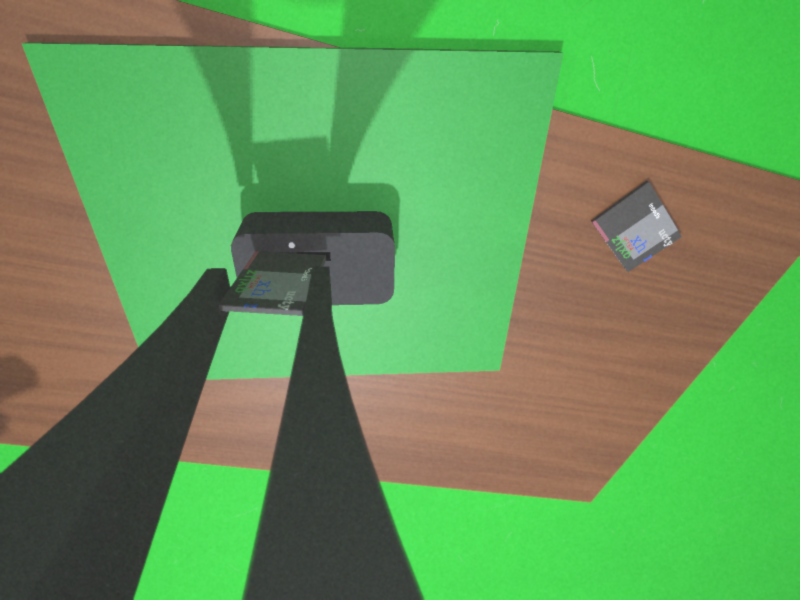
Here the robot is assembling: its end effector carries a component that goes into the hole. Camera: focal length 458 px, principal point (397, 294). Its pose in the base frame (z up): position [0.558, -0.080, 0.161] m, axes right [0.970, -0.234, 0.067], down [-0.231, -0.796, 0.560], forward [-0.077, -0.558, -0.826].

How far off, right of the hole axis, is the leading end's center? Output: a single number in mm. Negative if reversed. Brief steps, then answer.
Leading end at (290, 255), hole at (293, 256)
Gap along the axis ≈ 1.8 mm
Pushed straight in, it lands at (291, 253)
Its miss has a component of 2.8 px left
Scale that way ≈ 3.0 px/mm
Offset = 2.8 / 3.0 = 0.9 mm
So: -0.9
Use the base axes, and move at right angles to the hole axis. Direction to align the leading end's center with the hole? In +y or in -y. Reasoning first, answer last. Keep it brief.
Move right ≈ 0.9 mm, along [0.84, -0.54, 0.00]
Move away from the camera ≈ 1.2 mm, along [-0.54, -0.84, 0.00]
y: 0.9 × -0.54 + 1.2 × -0.84 = -1.5 mm
So: -y
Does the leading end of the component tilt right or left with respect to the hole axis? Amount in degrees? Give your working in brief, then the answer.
Leading end at (290, 255)
30 mm back along its center line: (262, 306)
If it were straight, that would be at (277, 307)
The difference has a component of 14.7 px left
At about 3.63 px/mm, that's 14.7 / 3.63 = 4.0 mm
Its tail end leans asin(4.0 / 30) = 8° that way, so its leading end points right
So: Right, 8 deg
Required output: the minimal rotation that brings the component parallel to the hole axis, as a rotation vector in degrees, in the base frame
[2, 8, 0]
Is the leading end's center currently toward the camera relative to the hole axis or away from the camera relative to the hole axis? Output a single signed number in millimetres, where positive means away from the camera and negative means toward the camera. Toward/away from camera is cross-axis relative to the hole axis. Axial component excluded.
-1.2
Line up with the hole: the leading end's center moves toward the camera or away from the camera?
Away
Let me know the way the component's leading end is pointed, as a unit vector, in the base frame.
[0.13, -0.04, -0.99]
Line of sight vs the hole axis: 30 deg
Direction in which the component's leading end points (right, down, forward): [0.07, -0.55, 0.83]
